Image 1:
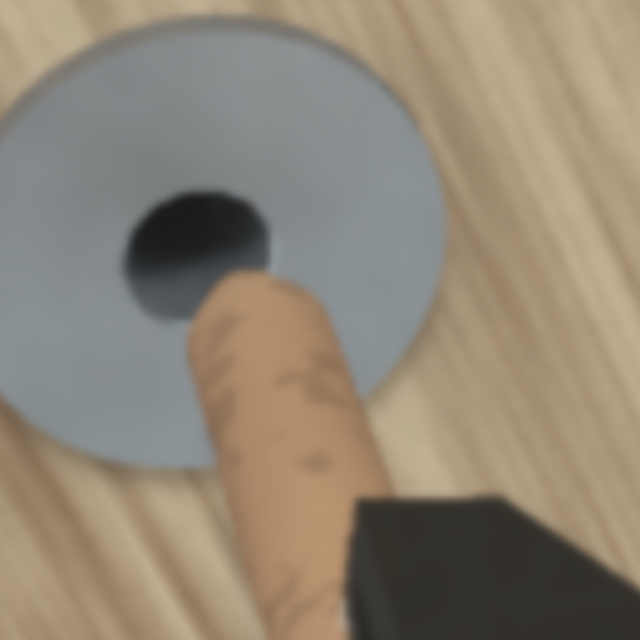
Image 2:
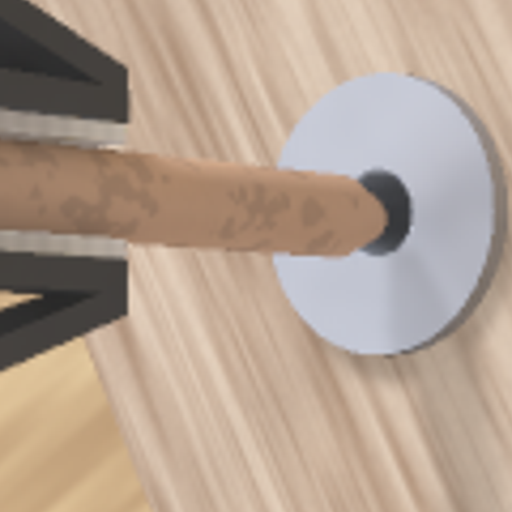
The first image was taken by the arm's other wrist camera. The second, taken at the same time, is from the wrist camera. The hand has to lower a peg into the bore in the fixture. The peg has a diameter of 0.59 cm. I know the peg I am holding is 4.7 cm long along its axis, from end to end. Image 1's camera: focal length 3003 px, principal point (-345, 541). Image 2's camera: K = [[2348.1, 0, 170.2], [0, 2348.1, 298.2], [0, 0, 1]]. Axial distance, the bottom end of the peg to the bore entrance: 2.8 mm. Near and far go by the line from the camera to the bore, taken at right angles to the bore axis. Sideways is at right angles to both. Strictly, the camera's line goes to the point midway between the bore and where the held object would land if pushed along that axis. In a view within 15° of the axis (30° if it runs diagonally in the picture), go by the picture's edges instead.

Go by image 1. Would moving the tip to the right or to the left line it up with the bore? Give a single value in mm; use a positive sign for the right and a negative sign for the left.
-1

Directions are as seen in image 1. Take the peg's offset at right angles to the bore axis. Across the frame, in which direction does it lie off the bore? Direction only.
right

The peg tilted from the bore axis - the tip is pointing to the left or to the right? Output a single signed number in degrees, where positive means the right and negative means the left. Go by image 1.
0.8

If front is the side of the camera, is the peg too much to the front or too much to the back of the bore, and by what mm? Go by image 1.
Too much to the back, 1 mm.

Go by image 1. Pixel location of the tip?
(245, 302)

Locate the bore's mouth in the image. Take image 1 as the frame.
(199, 259)

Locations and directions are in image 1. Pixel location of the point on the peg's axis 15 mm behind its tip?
(308, 491)

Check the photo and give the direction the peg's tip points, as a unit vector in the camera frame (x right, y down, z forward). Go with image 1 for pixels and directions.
[0.01, -0.53, 0.85]

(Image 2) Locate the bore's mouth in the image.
(376, 213)

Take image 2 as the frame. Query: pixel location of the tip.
(369, 219)

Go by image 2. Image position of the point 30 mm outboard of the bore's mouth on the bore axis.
(87, 191)

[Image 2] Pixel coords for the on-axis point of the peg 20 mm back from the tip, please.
(177, 202)

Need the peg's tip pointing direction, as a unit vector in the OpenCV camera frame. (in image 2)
[0.69, 0.03, 0.73]

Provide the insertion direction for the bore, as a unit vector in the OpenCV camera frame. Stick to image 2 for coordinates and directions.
[0.67, 0.02, 0.74]

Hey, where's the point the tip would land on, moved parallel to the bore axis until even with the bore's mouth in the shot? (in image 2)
(393, 220)

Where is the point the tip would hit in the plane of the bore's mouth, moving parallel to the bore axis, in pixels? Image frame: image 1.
(234, 270)
